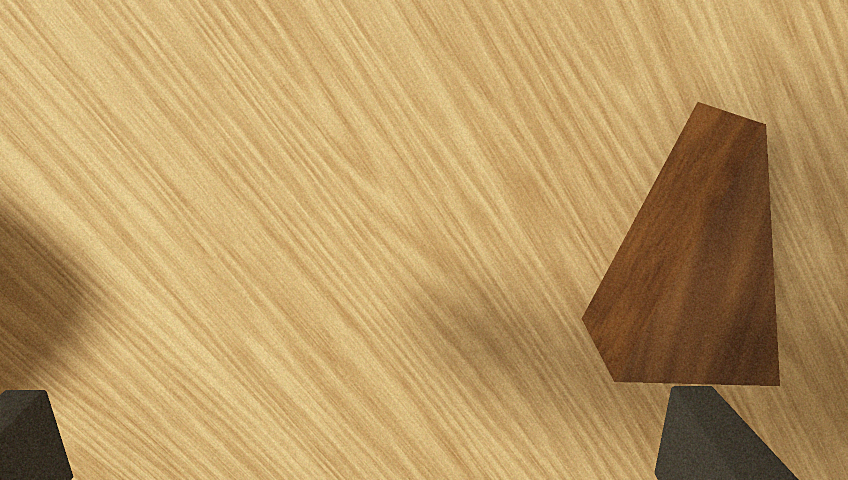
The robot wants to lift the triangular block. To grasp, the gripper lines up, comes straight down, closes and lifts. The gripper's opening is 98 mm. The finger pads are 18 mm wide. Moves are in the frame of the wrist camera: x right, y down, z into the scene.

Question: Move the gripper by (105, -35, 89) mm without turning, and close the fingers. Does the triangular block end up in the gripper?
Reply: Yes
